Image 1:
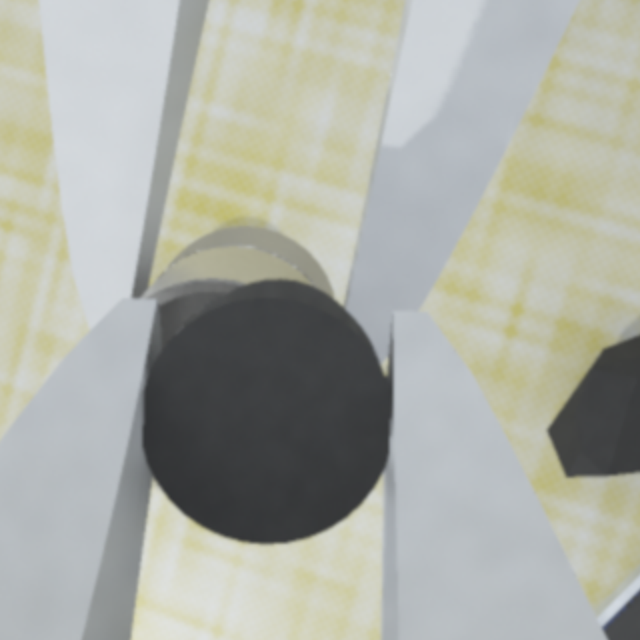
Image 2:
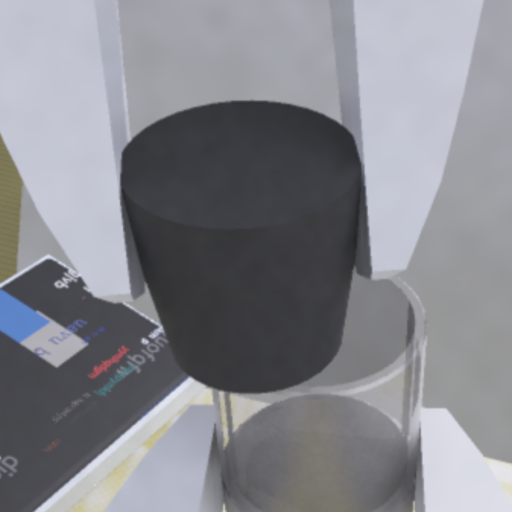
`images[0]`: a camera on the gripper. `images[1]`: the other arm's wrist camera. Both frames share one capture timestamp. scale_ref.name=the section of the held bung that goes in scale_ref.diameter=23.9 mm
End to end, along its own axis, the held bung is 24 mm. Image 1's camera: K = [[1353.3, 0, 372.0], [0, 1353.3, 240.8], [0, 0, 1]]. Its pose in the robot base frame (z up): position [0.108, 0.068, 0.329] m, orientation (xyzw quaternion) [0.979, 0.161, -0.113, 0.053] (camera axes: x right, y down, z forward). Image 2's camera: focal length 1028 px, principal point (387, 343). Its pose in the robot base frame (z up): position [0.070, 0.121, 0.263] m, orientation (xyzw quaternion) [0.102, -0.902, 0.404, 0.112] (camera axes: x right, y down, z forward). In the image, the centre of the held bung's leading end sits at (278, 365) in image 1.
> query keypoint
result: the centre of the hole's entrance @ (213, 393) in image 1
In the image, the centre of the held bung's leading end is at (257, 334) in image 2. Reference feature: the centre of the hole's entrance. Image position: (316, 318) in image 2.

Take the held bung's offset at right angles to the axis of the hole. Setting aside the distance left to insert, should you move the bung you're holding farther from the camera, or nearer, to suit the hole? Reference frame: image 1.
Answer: Farther
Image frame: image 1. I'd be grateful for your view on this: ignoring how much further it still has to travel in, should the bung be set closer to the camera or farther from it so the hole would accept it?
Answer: farther
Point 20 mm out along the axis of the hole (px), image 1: (192, 443)
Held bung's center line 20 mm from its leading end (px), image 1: (269, 411)
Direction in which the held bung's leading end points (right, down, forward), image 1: [-0.02, -0.15, 0.99]
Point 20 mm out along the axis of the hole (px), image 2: (314, 181)
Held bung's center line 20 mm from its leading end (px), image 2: (244, 191)
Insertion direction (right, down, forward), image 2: [-0.03, 0.75, 0.66]
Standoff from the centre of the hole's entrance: 2.0 mm
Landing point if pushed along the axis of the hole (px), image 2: (258, 346)
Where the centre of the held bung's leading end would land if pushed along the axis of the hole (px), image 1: (279, 360)
